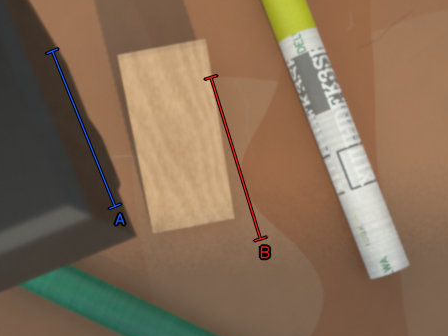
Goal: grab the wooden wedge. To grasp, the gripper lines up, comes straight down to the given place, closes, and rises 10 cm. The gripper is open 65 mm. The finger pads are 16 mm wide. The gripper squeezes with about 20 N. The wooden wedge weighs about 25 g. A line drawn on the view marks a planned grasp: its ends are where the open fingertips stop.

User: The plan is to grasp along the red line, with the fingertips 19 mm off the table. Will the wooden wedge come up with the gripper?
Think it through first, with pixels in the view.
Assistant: Open fingertips: (210, 77) and (260, 238)
Way in: a finger hits the wooden wedge at (205, 39).
Answer: No.
